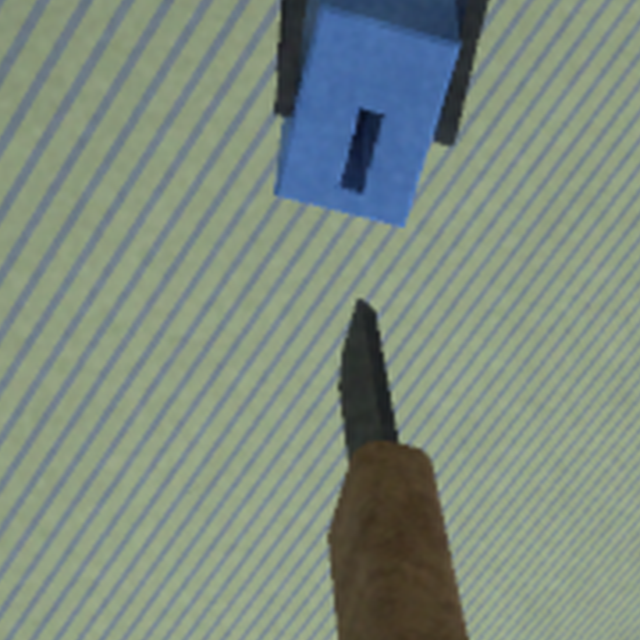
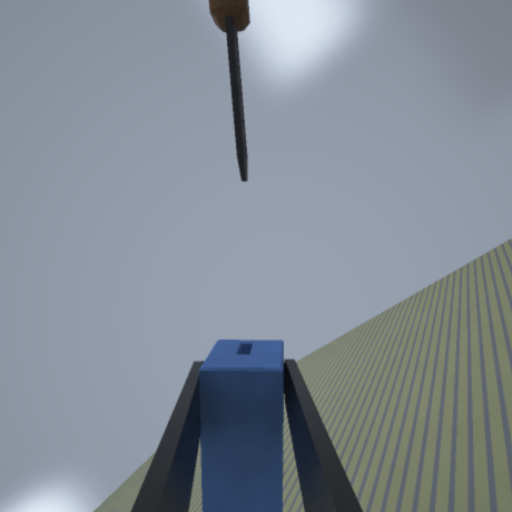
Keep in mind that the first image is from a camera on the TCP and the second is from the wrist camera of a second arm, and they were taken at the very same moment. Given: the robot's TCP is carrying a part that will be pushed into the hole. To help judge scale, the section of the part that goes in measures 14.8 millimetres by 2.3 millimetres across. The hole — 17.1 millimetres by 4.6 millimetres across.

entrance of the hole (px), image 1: (360, 152)
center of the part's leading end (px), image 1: (353, 324)
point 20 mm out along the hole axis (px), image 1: (359, 201)
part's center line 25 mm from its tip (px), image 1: (365, 404)
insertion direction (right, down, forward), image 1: [-0.08, -0.63, 0.78]
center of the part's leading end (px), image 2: (244, 181)
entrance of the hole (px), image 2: (245, 347)
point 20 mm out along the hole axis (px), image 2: (244, 293)
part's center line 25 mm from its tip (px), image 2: (238, 104)
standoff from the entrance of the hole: 59.2 mm
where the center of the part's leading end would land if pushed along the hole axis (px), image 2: (245, 346)
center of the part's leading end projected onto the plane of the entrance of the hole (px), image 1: (358, 161)
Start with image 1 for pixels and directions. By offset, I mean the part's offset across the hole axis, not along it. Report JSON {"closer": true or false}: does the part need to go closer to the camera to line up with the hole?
{"closer": true}
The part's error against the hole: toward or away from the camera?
Away
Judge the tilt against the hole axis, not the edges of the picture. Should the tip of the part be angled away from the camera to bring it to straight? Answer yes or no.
no
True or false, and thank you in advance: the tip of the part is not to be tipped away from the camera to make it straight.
True
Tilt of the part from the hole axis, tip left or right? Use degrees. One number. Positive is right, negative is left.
-5
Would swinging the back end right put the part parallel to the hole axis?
no
